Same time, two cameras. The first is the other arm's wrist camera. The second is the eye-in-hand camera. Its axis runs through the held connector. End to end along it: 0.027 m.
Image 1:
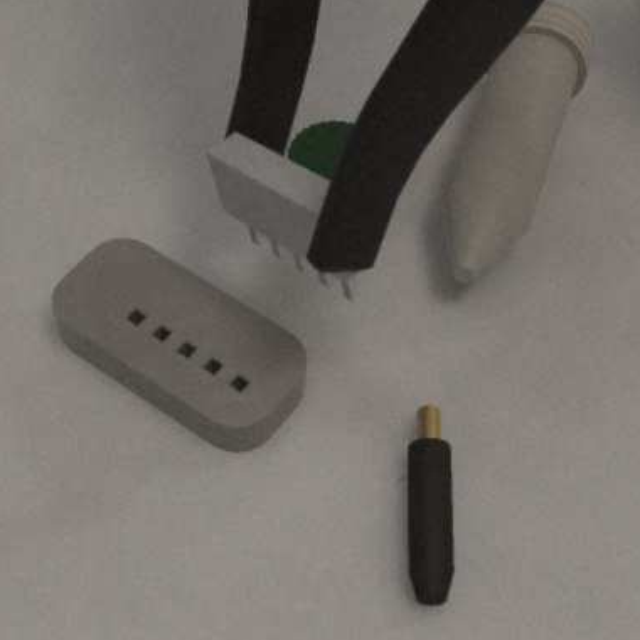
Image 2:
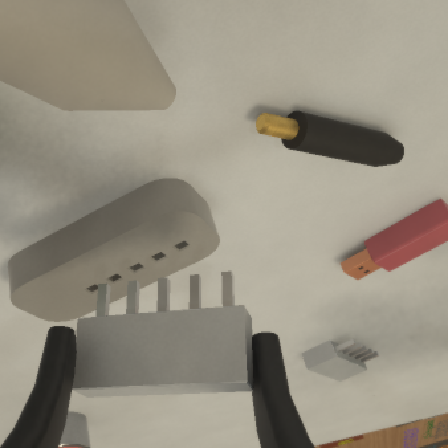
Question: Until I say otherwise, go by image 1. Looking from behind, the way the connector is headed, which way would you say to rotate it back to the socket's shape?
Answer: Counterclockwise.
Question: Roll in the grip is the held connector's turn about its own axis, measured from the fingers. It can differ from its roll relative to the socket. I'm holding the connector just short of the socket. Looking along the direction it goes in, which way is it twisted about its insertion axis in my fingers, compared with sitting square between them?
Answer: Counterclockwise
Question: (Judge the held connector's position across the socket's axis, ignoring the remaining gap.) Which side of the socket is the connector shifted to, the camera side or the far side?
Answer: The far side, 8 mm.
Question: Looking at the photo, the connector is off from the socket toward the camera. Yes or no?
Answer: No
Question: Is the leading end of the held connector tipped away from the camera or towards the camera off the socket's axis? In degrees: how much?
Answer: towards, 10°
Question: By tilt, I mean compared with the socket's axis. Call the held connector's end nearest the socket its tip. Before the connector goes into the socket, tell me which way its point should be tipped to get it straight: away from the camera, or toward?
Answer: Away
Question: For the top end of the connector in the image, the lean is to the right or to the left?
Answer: left
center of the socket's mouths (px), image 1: [186, 349]
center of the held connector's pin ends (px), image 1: [304, 267]
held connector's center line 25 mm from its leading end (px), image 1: [282, 181]
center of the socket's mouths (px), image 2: [136, 268]
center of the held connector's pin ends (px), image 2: [164, 279]
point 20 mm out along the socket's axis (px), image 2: [149, 327]
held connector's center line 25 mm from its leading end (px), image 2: [161, 381]
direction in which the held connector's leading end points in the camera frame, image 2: [0.03, -0.88, 0.48]
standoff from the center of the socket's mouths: 2.1 cm
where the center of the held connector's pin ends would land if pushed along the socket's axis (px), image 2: [146, 211]
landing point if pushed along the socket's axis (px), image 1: [300, 322]
